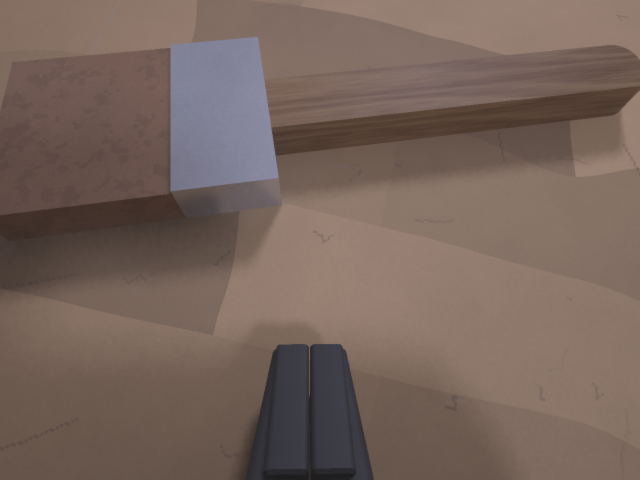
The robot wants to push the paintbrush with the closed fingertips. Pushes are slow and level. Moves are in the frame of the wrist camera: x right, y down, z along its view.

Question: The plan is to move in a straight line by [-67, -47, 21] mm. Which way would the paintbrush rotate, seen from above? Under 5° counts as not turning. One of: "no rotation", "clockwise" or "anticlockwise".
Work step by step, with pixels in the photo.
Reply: The push goes from [309, 366] to [62, 164].
In the photo, it goes mostly left.
The center of mass is at [270, 117].
The push's line passes below the center of mass.
Pushing left, below the center of mass, turns it clockwise.
Answer: clockwise

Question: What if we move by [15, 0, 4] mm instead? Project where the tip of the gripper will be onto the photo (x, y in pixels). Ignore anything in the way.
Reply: [378, 360]
